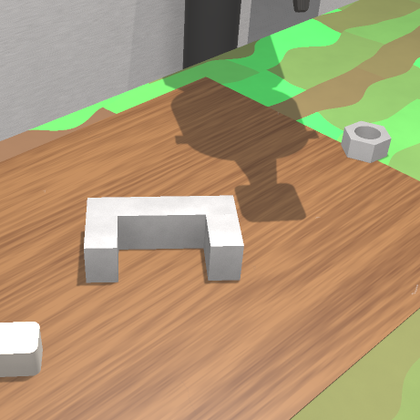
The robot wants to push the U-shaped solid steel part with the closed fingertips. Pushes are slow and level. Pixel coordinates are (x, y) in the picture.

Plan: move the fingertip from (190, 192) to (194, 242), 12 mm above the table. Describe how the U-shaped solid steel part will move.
It slides, and turns clockwise by about 25° (seen from above).
